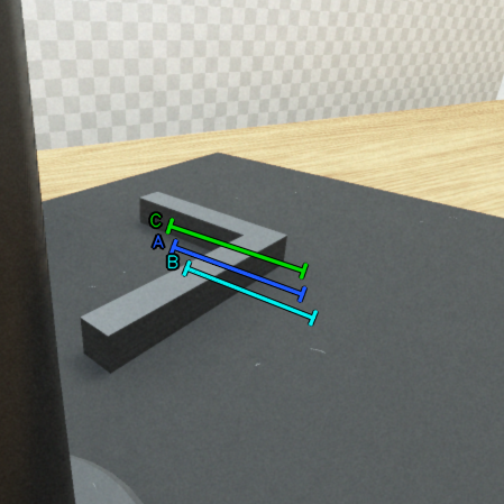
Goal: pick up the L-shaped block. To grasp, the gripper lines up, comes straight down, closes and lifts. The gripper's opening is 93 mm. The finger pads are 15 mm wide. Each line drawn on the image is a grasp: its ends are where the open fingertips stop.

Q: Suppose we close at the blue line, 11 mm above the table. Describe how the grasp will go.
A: It's held firmly, and lifts cleanly.
